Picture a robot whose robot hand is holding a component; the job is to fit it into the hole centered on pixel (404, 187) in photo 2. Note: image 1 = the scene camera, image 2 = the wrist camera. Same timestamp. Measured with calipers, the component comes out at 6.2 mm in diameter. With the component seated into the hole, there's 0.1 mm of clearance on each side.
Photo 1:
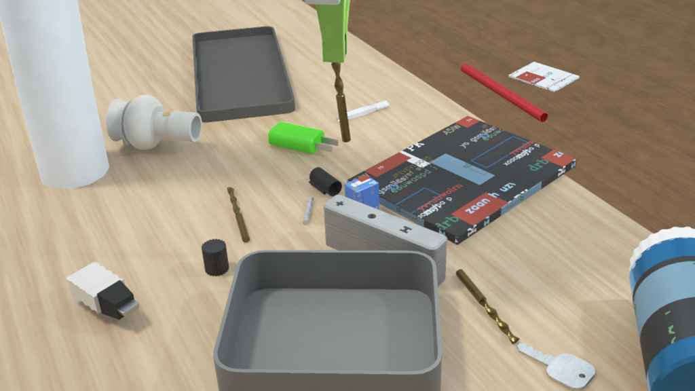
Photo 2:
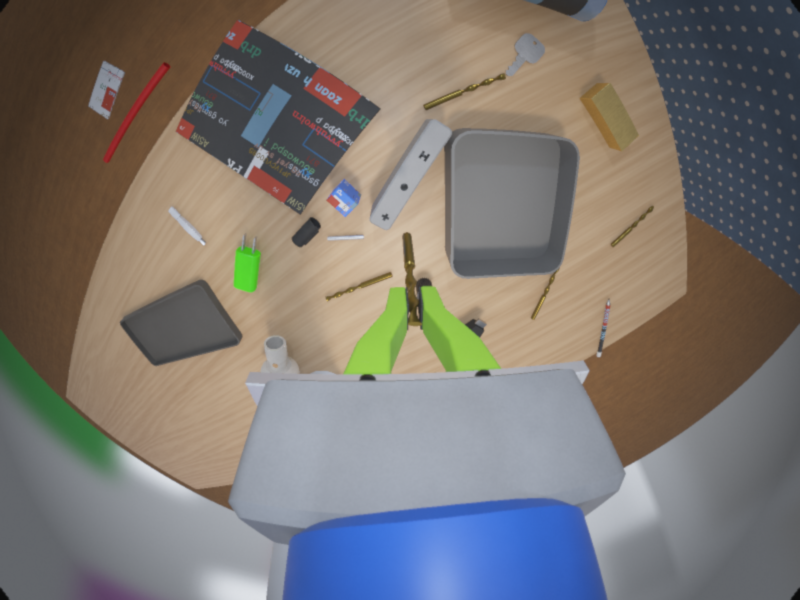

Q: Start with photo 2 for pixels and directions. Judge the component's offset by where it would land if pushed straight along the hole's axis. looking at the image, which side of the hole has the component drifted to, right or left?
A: left
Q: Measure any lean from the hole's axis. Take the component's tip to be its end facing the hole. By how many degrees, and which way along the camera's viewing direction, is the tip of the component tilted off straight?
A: 5° toward the camera
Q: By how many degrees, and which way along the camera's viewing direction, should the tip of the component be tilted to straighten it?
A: 5° away from the camera
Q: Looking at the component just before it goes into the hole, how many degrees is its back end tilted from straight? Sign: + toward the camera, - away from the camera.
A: -5°
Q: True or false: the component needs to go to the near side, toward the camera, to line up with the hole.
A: True
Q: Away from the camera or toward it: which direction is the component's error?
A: Away from the camera.
